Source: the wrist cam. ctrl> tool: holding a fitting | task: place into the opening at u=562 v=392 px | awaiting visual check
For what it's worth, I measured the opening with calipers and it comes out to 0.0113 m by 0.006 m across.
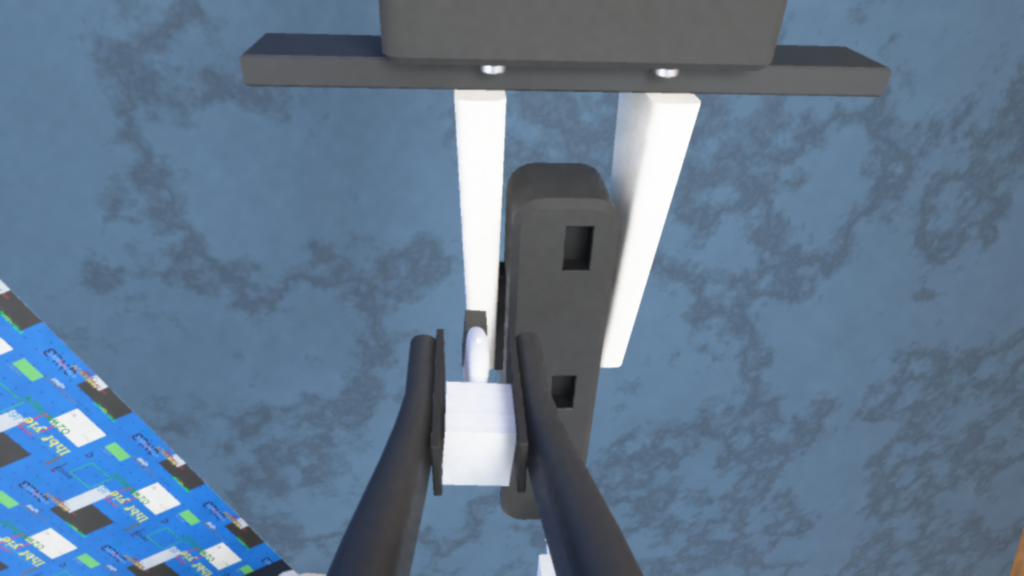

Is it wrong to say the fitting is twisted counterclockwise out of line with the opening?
Yes
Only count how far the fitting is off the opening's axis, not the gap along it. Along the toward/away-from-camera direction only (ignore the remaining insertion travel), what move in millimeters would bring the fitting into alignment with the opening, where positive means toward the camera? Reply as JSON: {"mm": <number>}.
{"mm": -26}
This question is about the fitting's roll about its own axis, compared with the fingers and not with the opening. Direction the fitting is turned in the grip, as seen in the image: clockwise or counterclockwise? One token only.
clockwise
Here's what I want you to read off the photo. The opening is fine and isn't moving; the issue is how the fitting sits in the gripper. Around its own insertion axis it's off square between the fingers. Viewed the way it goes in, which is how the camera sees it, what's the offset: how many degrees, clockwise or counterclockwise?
5 degrees clockwise
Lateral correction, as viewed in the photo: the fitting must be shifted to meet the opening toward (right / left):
Right
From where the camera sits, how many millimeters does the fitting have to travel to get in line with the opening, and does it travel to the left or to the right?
20 mm, to the right
